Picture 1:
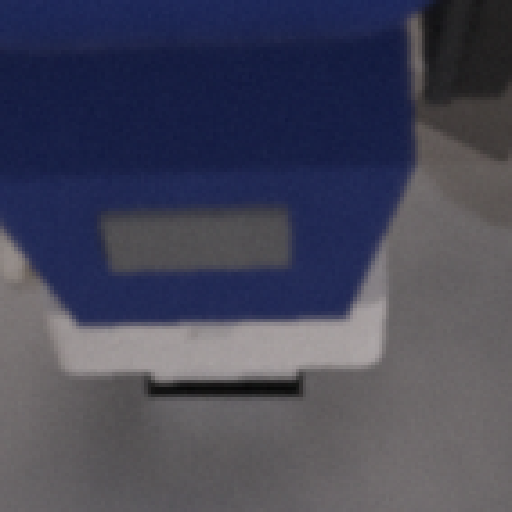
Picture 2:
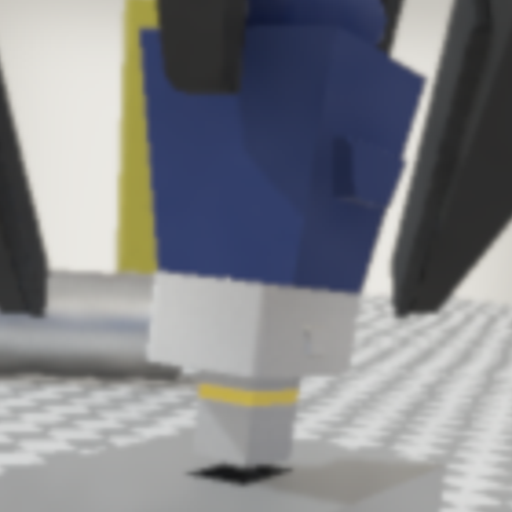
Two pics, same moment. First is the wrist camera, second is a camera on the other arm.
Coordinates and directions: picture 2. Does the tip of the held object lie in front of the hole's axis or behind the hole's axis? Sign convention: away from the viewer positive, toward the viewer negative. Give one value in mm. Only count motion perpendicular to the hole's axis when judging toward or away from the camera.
-0.1

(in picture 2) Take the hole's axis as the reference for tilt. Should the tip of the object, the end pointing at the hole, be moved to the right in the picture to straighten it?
Yes

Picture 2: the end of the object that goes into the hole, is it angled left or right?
left

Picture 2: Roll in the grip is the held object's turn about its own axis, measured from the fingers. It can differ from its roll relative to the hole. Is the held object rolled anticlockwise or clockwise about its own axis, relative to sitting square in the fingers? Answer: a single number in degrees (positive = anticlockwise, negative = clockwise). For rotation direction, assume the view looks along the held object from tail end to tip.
0

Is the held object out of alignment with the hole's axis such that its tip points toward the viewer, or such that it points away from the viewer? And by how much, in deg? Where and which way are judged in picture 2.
3 degrees toward
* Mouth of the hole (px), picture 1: (224, 349)
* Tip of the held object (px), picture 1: (225, 339)
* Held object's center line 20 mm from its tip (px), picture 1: (211, 211)
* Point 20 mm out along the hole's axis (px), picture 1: (231, 227)
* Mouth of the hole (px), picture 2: (240, 471)
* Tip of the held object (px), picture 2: (242, 458)
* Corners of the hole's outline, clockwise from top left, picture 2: (189, 474), (238, 459), (290, 469), (243, 485)
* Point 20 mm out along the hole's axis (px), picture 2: (252, 299)
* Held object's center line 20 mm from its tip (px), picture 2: (262, 284)
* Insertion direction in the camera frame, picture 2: [-0.06, 0.96, 0.29]
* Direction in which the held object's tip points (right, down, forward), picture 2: [-0.11, 0.97, 0.24]
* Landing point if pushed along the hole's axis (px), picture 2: (241, 472)
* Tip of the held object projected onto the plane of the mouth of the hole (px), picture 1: (224, 348)
